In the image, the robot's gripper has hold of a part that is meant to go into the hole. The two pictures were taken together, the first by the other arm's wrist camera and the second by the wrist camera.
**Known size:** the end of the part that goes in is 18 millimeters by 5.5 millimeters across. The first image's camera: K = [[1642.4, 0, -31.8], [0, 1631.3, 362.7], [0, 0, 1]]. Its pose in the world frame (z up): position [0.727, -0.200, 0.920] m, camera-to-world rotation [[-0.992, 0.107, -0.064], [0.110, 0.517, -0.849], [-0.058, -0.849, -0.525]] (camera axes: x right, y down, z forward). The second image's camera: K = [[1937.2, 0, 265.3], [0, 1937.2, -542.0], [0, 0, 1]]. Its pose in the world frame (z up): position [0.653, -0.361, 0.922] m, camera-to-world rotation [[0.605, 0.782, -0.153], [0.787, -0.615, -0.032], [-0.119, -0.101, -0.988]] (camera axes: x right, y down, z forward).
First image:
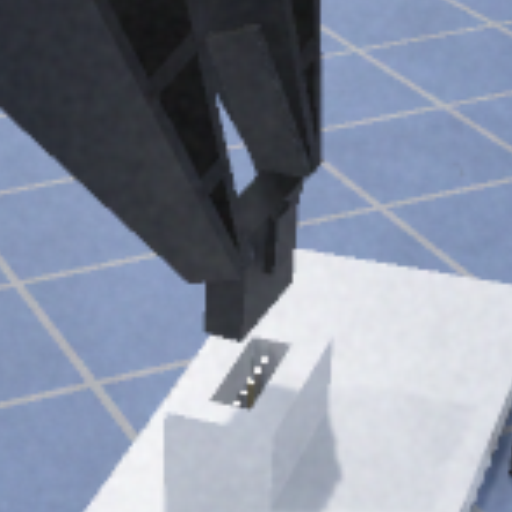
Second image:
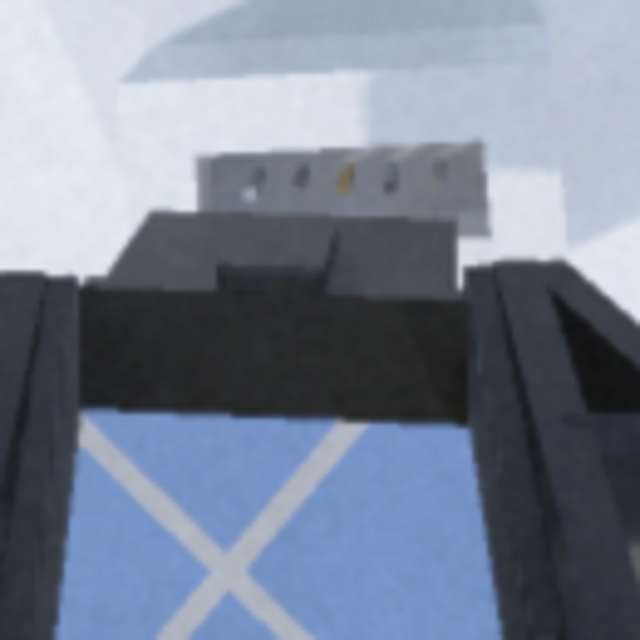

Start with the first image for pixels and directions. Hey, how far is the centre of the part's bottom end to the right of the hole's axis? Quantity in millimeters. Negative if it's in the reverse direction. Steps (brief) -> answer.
Leading end at (249, 308), hole at (251, 372)
Gap along the axis ≈ 9.1 mm
Pushed straight in, it lands at (246, 364)
Its miss has a component of 5.0 px to the left
Scale that way ≈ 7.26 px/mm
Offset = 5.0 / 7.26 = 0.7 mm
=> -0.7
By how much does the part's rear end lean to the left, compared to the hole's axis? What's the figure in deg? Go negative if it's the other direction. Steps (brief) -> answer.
Leading end at (249, 308)
10 mm back along its center line: (252, 245)
If it were straight, that would be at (251, 244)
The difference has a component of 1.5 px to the right
At about 7.56 px/mm, that's 1.5 / 7.56 = 0.2 mm
Its rear end leans asin(0.2 / 10) = 1° that way, so its leading end points to the left
=> -1
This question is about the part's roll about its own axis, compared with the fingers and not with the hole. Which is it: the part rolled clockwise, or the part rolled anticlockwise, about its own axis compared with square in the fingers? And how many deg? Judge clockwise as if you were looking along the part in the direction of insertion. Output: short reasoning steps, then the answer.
Across its leading end, its midline runs from (230, 304) to (267, 313)
Square in the fingers, that would run from (230, 304) to (268, 313)
So it's rolled about 1° clockwise
=> clockwise, 1°
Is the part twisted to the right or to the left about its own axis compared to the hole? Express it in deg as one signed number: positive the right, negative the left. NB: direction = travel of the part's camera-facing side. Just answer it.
-4
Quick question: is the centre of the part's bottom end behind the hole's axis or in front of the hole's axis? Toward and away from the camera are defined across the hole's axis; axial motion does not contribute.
behind
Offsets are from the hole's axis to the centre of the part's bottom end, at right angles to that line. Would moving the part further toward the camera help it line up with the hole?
Yes
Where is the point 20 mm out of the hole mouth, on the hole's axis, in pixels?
(256, 245)
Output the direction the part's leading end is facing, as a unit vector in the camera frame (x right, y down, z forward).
[0.04, 0.84, 0.54]
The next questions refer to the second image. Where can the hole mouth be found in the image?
(341, 196)
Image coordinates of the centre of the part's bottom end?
(302, 262)
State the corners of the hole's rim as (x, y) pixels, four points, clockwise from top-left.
(193, 155), (483, 140), (491, 238), (200, 251)
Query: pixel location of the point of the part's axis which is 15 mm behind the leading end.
(273, 346)
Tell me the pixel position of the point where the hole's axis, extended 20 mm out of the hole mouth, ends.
(310, 300)
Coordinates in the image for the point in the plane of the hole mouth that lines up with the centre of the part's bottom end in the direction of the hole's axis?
(316, 217)
